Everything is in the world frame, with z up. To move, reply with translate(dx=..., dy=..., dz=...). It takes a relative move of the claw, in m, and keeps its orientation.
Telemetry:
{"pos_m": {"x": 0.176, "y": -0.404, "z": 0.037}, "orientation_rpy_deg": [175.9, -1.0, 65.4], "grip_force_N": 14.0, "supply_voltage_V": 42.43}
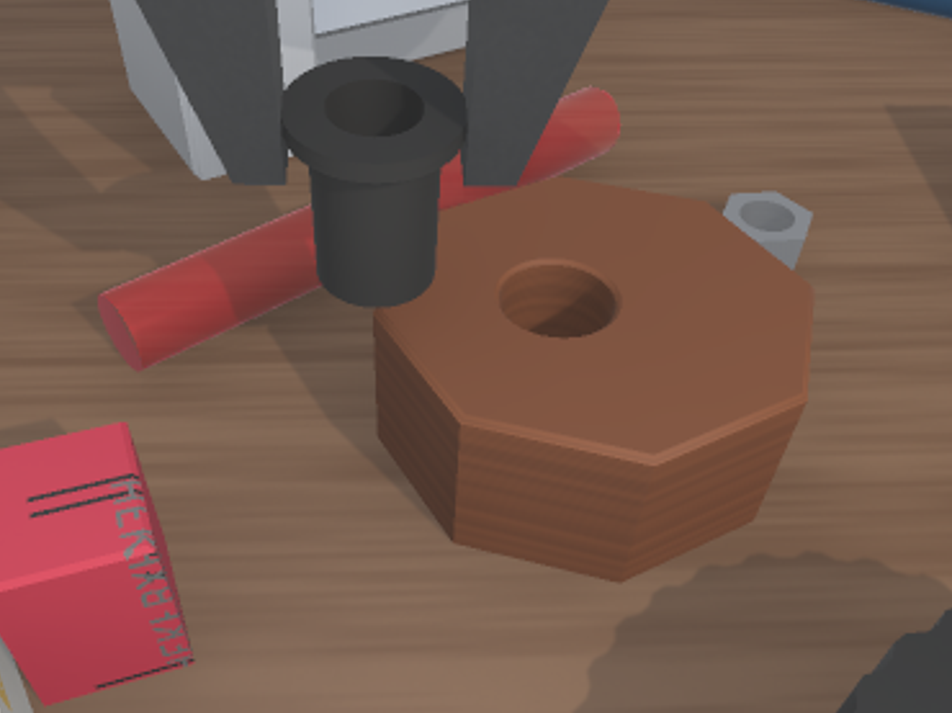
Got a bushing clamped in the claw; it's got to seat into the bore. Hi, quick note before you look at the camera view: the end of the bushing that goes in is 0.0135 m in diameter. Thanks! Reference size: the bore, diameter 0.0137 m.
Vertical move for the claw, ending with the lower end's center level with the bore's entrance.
translate(dx=0.000, dy=0.000, dz=-0.003)
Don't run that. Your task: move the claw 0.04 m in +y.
translate(dx=0.000, dy=0.040, dz=0.000)
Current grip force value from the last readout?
14.0 N
